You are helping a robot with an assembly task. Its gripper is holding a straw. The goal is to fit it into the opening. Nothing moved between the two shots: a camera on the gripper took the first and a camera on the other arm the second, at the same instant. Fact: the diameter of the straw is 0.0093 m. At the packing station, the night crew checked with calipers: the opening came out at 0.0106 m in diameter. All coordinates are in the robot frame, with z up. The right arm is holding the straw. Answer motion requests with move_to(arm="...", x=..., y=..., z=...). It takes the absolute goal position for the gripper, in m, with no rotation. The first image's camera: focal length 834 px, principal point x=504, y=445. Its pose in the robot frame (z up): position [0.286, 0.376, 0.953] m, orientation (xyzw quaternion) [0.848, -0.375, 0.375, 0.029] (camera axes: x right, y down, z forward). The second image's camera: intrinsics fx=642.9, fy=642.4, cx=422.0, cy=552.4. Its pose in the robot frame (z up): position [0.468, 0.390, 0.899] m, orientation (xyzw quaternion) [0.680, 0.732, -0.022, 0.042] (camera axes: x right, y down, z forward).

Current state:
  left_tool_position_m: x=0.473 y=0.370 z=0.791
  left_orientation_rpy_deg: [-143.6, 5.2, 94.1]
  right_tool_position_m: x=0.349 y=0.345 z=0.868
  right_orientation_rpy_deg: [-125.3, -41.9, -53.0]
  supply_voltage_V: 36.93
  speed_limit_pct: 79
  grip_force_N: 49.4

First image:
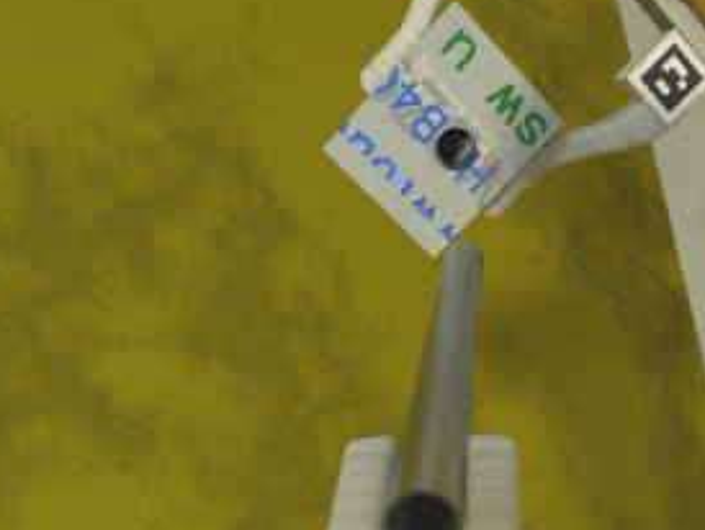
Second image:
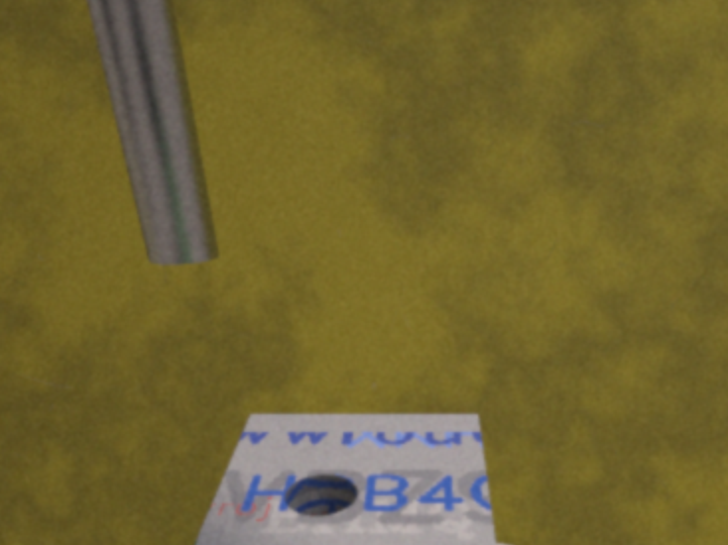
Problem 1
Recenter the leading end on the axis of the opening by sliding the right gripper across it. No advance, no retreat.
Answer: move_to(arm="right", x=0.358, y=0.364, z=0.879)
